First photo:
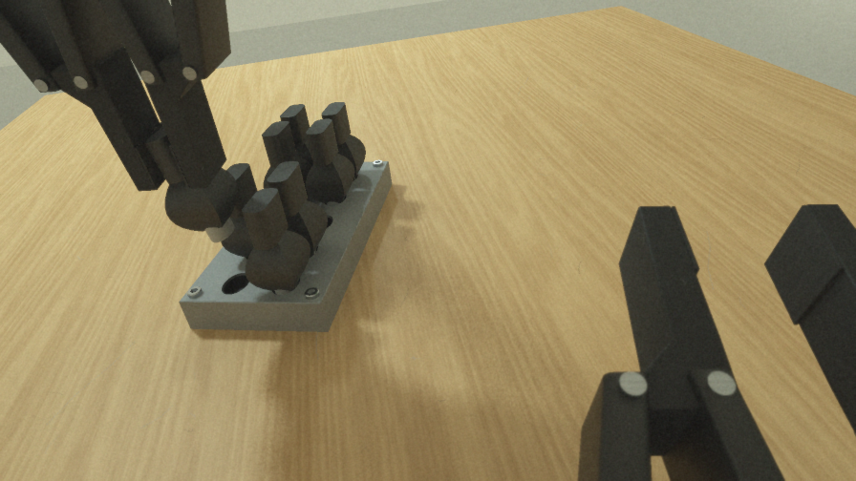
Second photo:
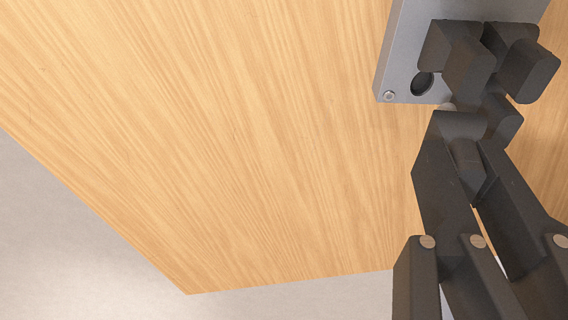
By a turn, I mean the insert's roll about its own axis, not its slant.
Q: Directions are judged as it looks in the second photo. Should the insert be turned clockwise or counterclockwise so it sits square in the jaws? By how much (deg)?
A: 0.2° clockwise

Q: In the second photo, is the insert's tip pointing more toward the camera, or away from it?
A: away
